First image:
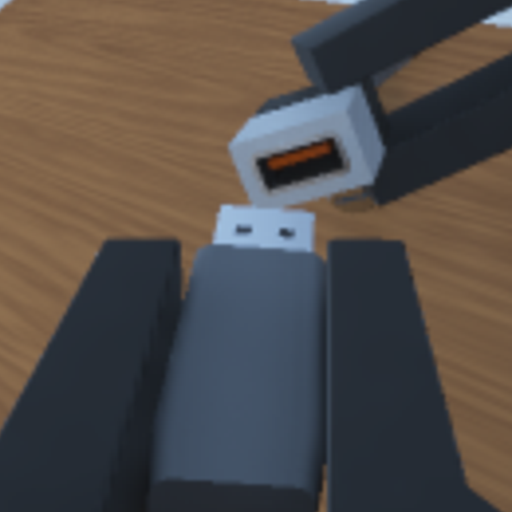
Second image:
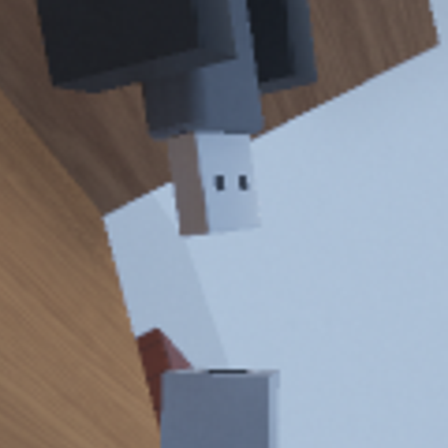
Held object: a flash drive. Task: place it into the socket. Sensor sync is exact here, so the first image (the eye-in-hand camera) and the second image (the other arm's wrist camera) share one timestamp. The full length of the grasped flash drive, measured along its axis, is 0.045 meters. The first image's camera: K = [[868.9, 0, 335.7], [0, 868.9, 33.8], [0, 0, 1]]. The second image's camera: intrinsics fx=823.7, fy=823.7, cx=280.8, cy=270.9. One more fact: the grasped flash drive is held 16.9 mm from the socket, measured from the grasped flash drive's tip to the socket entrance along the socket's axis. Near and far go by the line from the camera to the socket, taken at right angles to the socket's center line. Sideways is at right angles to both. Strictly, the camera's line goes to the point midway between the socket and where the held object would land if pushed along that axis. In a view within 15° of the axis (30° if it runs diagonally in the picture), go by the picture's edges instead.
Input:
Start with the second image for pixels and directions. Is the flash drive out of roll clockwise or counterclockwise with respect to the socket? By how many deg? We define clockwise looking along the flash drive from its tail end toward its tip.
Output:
Clockwise, 27 deg

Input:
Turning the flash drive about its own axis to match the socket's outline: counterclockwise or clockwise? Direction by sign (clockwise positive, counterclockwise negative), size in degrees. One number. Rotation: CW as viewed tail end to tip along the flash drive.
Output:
-27

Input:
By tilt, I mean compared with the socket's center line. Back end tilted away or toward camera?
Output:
toward

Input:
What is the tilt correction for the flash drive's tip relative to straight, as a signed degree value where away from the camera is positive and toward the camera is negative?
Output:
-7°

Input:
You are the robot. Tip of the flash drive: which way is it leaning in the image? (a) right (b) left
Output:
a

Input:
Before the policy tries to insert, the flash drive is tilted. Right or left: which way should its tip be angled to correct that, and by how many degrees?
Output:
Left, 10 degrees

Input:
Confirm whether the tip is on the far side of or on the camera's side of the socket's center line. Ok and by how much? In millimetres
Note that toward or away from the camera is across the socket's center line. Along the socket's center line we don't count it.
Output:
Far side, 1.2 mm

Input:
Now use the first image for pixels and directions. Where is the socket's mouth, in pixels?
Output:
(299, 164)

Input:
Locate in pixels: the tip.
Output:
(266, 222)

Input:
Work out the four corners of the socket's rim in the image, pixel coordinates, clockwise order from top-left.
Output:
(254, 159), (333, 136), (345, 168), (267, 191)

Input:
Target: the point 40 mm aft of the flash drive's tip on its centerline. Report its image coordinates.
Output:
(236, 471)

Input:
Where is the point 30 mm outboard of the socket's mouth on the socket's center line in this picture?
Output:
(242, 262)

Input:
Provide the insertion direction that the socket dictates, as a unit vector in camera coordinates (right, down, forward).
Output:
[0.18, -0.23, 0.96]

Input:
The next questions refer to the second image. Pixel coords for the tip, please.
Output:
(222, 232)

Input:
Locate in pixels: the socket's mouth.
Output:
(226, 371)

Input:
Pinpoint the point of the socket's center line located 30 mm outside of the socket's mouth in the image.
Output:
(233, 125)

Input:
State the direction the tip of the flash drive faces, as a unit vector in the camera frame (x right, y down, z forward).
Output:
[0.14, 0.99, 0.04]

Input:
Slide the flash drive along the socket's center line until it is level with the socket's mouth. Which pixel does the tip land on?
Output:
(218, 371)

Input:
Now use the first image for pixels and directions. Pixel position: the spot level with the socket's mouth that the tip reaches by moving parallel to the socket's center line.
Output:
(295, 172)

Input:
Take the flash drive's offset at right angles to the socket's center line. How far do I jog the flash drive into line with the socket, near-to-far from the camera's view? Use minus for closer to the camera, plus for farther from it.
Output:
-1.5 mm

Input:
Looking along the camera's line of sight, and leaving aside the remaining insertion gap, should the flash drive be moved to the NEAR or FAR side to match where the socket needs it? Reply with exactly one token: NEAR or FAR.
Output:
NEAR

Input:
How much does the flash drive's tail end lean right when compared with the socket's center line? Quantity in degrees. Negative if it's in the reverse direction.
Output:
12

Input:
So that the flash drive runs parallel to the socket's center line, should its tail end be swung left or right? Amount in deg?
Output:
Left, 12 deg
